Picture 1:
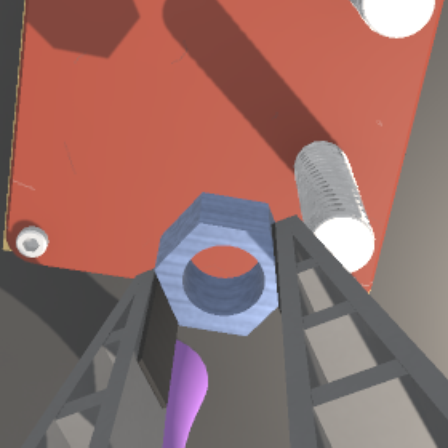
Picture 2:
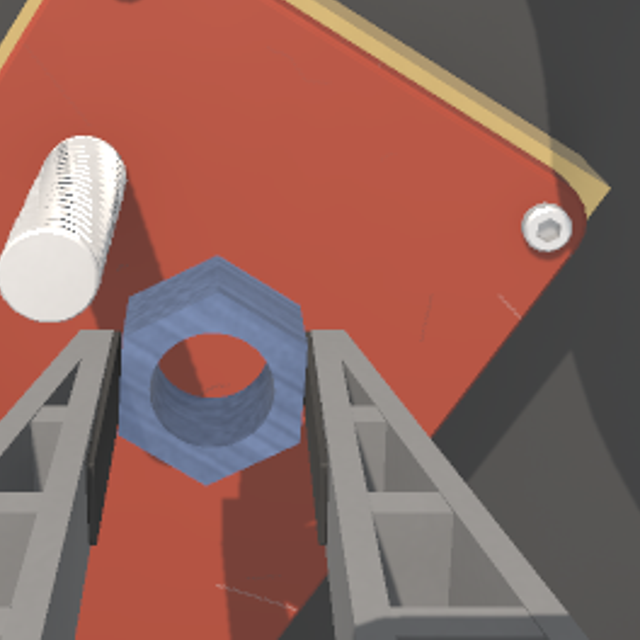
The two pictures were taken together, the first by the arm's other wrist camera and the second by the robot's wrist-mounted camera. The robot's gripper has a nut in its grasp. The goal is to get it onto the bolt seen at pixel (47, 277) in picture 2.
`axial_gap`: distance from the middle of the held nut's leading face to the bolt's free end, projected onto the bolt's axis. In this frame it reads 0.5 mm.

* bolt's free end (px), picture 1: (341, 245)
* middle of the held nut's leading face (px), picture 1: (225, 245)
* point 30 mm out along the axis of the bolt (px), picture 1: (380, 396)
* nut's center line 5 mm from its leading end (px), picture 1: (224, 265)
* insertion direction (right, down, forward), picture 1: [0.00, -0.28, 0.96]
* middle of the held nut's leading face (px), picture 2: (211, 345)
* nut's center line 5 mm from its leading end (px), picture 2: (212, 371)
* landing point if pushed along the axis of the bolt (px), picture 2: (212, 343)
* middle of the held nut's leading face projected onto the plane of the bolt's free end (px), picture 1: (225, 243)
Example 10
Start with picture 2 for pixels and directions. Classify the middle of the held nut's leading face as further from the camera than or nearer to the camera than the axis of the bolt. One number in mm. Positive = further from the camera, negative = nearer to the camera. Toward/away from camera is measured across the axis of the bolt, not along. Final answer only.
3.9
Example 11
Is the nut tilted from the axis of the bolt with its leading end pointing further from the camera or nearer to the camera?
further
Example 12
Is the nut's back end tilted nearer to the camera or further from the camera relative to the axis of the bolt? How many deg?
nearer, 2°
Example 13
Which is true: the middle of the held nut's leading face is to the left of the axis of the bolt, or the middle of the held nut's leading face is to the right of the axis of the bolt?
right
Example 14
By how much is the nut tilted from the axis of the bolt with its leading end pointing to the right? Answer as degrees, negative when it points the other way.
-1
